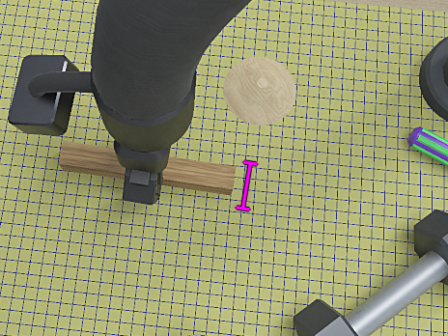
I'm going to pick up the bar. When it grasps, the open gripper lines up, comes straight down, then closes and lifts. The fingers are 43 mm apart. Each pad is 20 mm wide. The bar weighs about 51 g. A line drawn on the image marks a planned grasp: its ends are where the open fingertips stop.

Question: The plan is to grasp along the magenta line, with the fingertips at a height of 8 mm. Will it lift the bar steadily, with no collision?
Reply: No
